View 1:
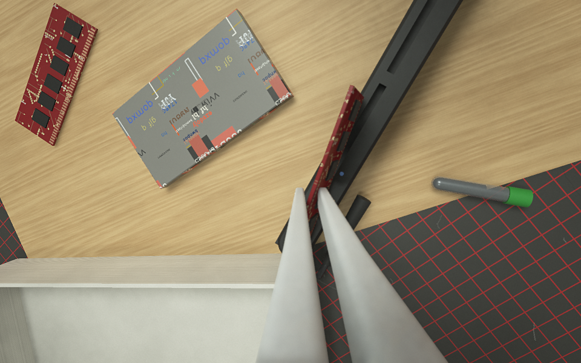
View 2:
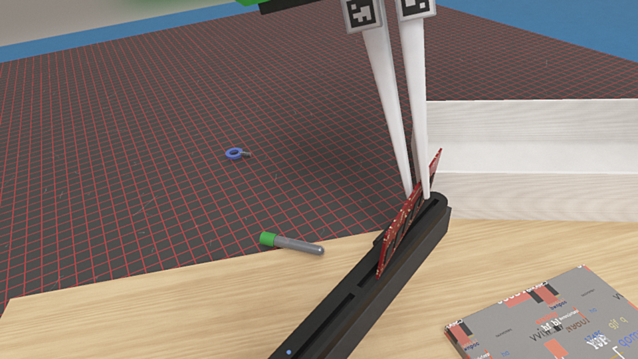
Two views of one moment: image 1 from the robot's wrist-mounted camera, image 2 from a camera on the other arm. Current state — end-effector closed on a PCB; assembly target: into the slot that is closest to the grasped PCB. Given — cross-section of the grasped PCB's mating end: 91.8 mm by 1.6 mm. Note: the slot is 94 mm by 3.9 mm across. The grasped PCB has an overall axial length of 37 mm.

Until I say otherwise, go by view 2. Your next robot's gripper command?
Tilt the PCB's back end 6.1° left, pivoting on its leading end. Turn it 9.2° clockwise, as seen from its back end. Shift the PCB 0.0018 m left and 0.0077 m closer to the camera. Then guide it straight in.
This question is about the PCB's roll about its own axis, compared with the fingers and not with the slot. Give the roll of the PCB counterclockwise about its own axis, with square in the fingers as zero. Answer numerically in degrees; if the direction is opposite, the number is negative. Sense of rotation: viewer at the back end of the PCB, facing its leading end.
-20.0
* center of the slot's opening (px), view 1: (333, 169)
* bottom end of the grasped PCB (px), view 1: (329, 183)
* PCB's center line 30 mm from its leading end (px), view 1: (315, 193)
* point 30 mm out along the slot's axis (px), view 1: (327, 177)
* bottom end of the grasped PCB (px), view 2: (406, 229)
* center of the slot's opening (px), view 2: (402, 238)
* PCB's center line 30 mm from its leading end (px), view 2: (415, 194)
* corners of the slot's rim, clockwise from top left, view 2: (434, 198), (439, 200), (362, 288), (356, 284)
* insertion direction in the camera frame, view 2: [0.06, 0.79, 0.61]
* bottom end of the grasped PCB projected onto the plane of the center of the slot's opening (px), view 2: (406, 230)
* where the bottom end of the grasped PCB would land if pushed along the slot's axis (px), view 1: (329, 183)
